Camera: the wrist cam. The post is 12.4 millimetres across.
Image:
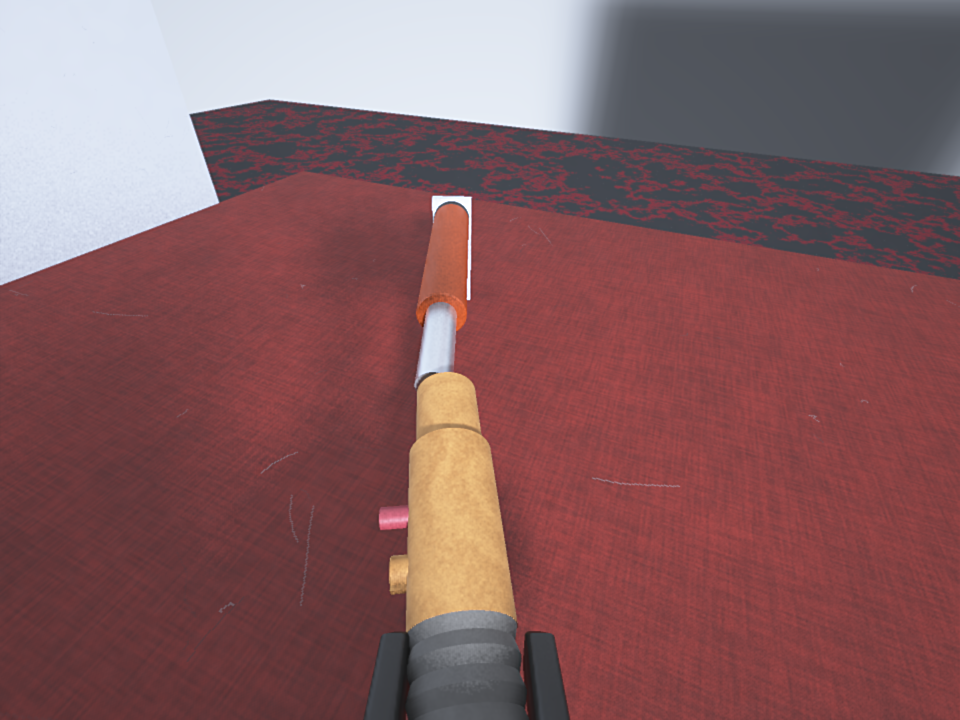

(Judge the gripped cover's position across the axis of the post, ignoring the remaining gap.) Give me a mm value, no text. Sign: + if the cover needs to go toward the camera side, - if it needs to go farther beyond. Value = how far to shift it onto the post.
-0.7
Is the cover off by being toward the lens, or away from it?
Toward the lens, 0.7 mm.
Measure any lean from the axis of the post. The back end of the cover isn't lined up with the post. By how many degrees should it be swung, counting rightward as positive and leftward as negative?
-6°
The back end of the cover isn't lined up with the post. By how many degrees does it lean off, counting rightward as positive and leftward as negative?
+6°
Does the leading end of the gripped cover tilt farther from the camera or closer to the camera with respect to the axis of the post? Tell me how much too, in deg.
closer, 1°
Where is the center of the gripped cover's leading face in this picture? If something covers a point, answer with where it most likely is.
(446, 393)
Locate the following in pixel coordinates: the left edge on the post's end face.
(414, 384)
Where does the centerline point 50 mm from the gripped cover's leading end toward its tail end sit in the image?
(456, 542)
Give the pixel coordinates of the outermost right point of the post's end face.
(452, 388)
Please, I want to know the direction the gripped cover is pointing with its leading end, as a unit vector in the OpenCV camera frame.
[-0.11, -0.64, 0.76]
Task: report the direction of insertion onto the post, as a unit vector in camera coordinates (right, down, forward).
[-0.01, -0.62, 0.78]
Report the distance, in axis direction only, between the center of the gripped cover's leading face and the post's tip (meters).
0.0035 m
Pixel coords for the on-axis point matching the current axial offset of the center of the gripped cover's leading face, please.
(432, 393)
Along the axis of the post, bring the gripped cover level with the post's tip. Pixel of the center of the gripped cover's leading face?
(446, 386)
